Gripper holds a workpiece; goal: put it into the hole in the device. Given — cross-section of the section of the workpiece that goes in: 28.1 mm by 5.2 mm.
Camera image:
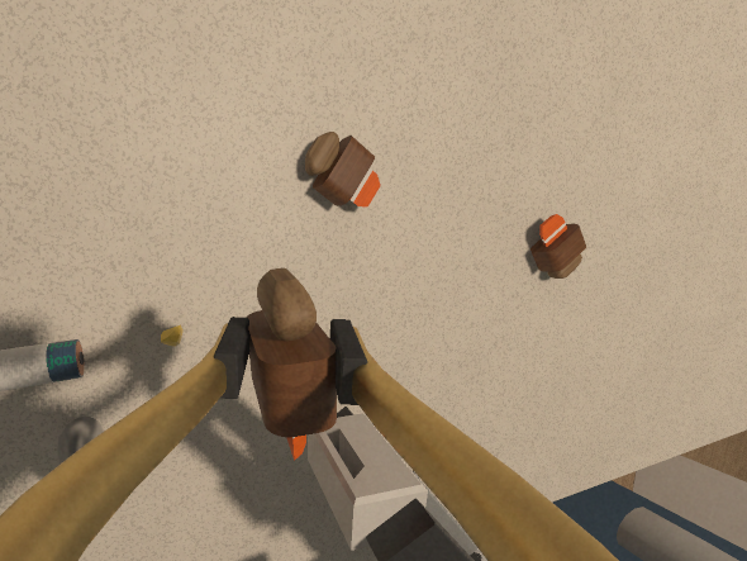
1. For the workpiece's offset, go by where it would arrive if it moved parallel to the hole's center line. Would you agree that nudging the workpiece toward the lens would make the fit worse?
Yes
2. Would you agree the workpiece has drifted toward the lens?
Yes
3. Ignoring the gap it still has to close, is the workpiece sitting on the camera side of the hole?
Yes
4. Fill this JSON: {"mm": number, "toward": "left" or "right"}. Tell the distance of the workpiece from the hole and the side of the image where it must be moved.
{"mm": 18.7, "toward": "right"}
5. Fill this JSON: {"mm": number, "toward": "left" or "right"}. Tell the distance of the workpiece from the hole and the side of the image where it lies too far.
{"mm": 18.7, "toward": "left"}
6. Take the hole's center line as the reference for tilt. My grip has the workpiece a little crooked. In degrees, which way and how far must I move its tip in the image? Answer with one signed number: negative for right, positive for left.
2.1°
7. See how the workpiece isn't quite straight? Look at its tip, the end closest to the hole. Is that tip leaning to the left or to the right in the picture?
Right
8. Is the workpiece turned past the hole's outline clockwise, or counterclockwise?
clockwise
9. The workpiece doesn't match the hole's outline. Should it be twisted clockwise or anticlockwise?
anticlockwise
